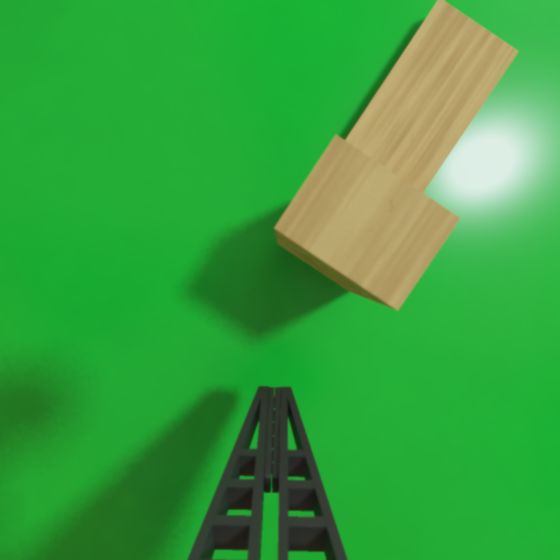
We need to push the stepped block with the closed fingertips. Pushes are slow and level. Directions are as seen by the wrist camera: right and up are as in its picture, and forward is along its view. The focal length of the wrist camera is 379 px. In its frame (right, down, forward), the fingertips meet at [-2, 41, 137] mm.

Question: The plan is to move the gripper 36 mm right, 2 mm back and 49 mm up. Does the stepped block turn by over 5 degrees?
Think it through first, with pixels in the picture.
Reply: The push goes from [274, 393] to [375, 258].
In the picture, it goes mostly up.
The center of mass is at [370, 191]. Projected to the push's height, it's at [379, 183].
The push's line passes right of the center of mass.
Pushing up, right of the center of mass, turns it counterclockwise.
Answer: Yes.

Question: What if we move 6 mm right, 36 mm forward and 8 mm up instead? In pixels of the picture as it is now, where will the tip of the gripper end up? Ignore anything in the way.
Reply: [288, 353]

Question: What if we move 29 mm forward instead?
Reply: [275, 372]

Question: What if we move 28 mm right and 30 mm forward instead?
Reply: [338, 373]
